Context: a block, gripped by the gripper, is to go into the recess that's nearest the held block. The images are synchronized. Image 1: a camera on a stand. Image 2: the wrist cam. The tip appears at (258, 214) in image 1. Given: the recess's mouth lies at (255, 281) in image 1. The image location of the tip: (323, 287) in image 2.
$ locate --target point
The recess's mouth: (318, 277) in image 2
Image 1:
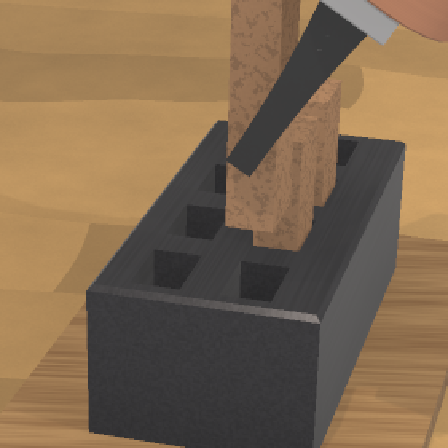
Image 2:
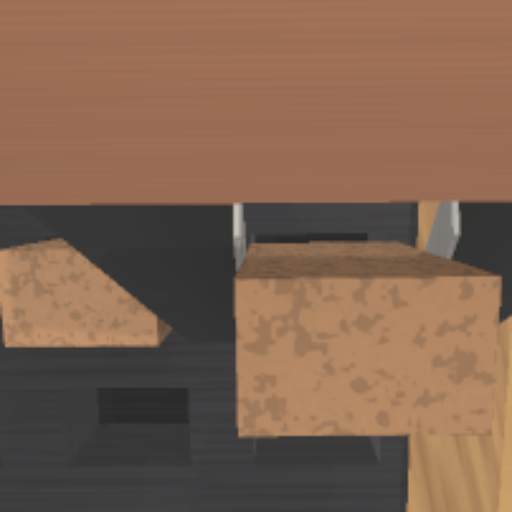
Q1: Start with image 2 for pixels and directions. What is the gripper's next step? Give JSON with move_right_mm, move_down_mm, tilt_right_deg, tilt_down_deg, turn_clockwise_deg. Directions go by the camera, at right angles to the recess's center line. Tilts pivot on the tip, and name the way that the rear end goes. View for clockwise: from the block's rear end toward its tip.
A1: {"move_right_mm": 0.0, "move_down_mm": 0.1, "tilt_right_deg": 0, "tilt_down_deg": 0, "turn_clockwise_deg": 0}
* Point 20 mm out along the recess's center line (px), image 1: (258, 208)
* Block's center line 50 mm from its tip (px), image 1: (265, 18)
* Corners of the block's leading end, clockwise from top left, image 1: (245, 196), (290, 202), (272, 232), (225, 226)
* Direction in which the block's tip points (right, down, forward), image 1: [-0.03, 0.86, 0.52]
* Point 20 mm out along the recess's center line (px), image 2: (324, 289)
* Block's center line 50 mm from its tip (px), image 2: (353, 337)
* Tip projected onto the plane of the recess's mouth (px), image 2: (318, 276)
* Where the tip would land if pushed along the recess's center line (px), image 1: (256, 281)
